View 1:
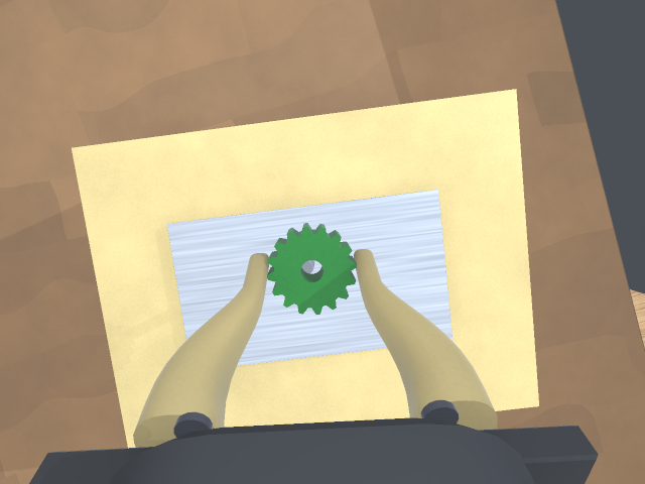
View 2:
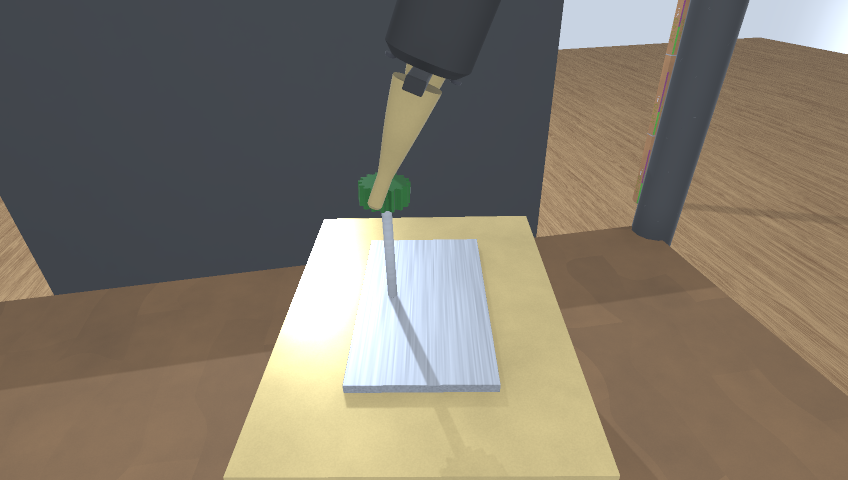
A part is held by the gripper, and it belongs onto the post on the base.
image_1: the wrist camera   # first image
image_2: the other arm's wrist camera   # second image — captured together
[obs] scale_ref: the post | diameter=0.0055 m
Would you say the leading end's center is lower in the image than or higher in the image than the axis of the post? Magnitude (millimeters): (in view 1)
Higher, 1 mm
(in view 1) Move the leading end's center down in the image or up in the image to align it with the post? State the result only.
Down
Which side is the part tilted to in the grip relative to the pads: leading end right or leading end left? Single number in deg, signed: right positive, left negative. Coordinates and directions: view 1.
0
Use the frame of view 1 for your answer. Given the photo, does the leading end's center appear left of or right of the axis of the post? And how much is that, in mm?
Right, 2 mm
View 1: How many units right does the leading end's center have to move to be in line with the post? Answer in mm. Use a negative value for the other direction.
-2
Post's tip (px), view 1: [305, 267]
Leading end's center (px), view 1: [311, 263]
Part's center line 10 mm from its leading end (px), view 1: [312, 270]
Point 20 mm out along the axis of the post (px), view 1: [301, 279]
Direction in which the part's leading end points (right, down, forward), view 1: [-0.03, -0.15, 0.99]
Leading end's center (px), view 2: [384, 201]
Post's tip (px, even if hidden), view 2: [386, 205]
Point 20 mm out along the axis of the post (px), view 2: [383, 169]
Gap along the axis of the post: 1 mm
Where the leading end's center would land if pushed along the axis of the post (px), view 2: [384, 203]
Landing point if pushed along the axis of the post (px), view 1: [311, 263]
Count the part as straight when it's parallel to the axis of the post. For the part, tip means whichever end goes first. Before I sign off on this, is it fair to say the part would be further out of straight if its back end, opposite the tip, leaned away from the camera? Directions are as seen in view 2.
Yes
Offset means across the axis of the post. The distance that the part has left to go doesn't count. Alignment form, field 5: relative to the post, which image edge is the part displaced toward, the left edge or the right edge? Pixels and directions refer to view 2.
Left edge
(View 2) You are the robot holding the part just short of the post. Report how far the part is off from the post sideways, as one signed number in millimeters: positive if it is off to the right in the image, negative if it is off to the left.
-1 mm
